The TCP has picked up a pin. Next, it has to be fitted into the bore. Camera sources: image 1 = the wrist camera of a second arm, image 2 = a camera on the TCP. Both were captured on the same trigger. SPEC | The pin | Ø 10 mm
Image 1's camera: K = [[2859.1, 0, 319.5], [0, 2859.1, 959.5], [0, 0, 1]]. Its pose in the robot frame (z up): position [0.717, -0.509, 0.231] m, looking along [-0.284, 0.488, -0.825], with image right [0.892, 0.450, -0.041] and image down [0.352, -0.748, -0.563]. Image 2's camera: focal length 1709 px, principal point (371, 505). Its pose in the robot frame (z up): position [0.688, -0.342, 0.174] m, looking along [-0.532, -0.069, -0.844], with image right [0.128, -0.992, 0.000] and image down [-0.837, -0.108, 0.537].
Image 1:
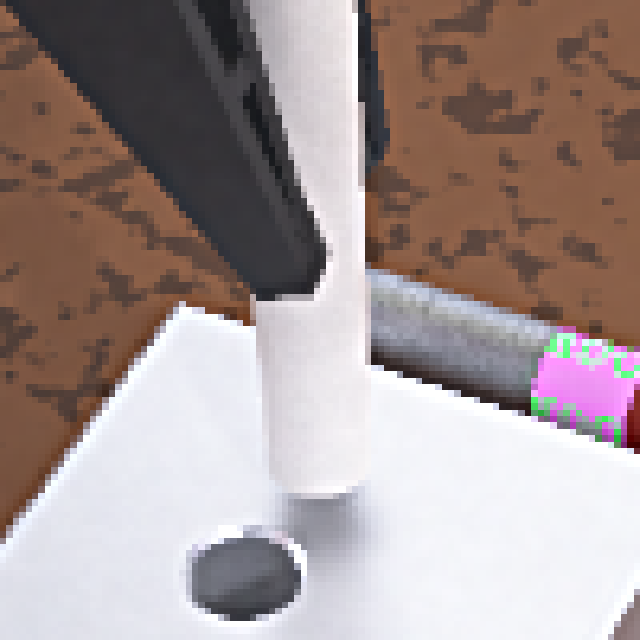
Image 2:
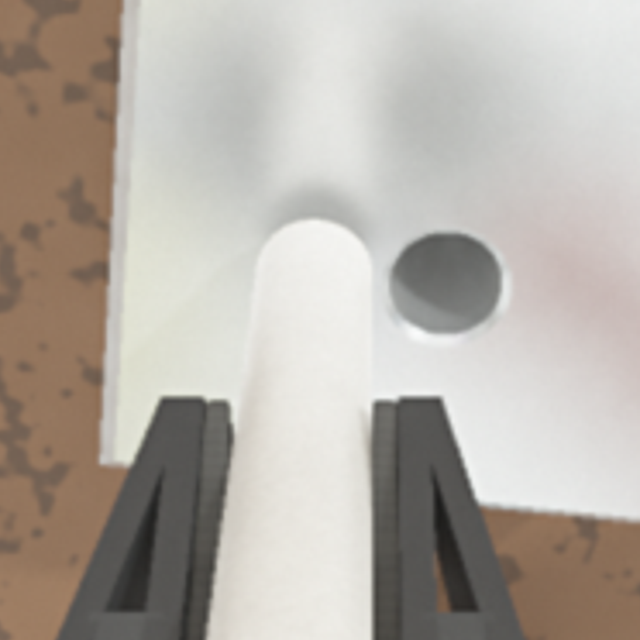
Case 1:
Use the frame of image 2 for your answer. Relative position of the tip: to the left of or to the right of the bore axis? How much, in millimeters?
11.7 mm left
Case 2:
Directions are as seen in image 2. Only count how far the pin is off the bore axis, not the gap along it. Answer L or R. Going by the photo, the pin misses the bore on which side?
L
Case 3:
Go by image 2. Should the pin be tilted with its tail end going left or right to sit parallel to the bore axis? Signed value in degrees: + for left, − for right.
0
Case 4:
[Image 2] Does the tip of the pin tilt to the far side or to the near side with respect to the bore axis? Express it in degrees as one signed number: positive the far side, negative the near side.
0
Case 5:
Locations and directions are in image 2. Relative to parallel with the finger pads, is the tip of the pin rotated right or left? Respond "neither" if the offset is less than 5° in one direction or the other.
neither
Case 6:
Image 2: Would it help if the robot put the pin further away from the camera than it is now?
Yes
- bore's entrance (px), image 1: (244, 572)
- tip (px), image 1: (319, 457)
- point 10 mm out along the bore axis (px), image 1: (237, 496)
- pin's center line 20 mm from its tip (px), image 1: (309, 295)
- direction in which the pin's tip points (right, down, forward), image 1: [0.04, 0.56, 0.83]
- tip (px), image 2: (314, 274)
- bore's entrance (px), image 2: (446, 288)
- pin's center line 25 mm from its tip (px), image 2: (304, 415)
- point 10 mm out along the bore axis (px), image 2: (450, 338)
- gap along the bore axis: 4.5 mm
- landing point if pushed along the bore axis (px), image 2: (315, 253)
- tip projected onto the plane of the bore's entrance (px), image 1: (321, 491)
